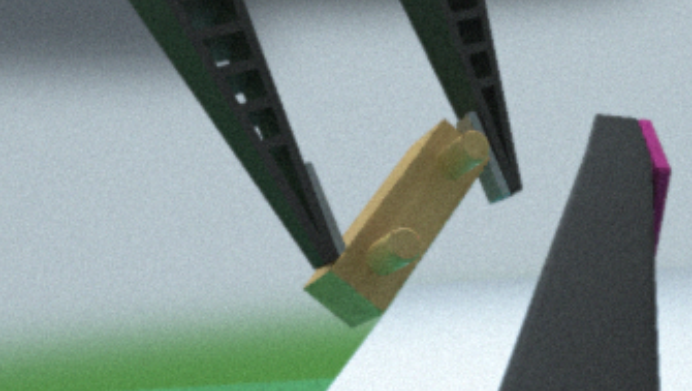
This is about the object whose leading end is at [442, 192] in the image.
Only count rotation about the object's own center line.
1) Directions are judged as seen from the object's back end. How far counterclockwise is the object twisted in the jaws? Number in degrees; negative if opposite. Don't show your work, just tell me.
-31
